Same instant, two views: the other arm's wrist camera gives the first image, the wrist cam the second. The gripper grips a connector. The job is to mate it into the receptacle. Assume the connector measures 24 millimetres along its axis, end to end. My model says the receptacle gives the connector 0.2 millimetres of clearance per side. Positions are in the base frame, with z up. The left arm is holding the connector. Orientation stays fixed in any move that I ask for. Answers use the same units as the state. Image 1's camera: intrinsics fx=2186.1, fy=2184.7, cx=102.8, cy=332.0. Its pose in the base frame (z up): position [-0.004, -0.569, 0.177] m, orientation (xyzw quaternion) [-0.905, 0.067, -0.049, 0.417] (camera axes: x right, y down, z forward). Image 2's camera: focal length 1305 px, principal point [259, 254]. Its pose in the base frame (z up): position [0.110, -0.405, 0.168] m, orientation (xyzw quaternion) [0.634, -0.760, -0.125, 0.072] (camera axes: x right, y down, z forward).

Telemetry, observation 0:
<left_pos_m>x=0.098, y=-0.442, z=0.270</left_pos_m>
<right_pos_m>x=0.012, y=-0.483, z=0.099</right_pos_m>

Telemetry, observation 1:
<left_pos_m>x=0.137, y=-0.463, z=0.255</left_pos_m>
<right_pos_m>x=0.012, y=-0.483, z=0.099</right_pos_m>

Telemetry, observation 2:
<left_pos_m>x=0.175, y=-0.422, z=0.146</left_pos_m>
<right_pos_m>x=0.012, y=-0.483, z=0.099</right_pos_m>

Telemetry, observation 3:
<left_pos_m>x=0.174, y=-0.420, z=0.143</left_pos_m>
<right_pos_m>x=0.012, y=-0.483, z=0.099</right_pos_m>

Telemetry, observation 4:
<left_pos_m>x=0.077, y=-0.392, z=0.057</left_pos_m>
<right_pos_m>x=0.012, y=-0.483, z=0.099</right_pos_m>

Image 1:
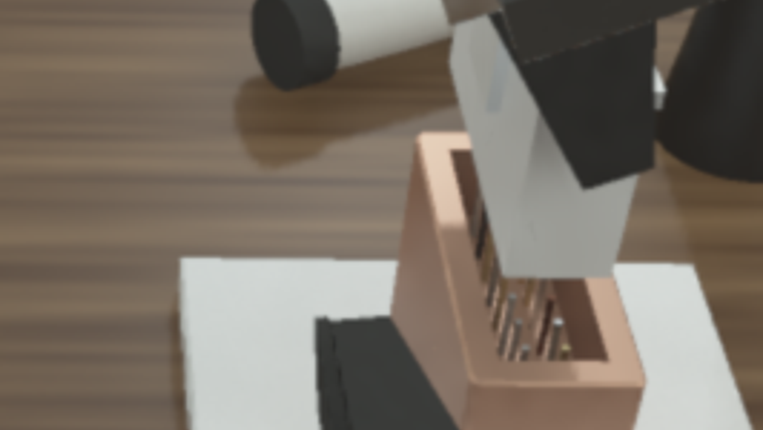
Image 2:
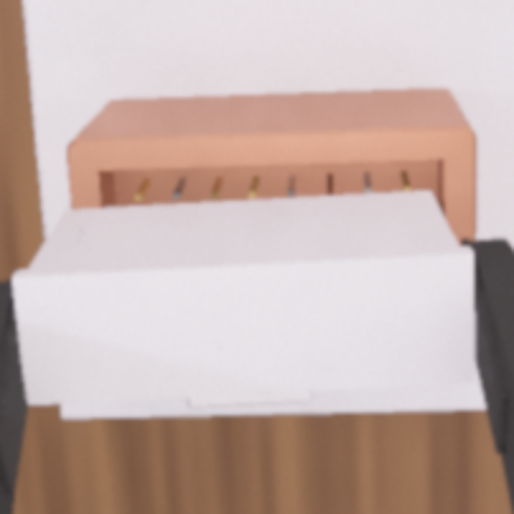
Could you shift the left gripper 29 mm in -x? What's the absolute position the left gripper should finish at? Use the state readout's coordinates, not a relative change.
x=0.048, y=-0.392, z=0.057
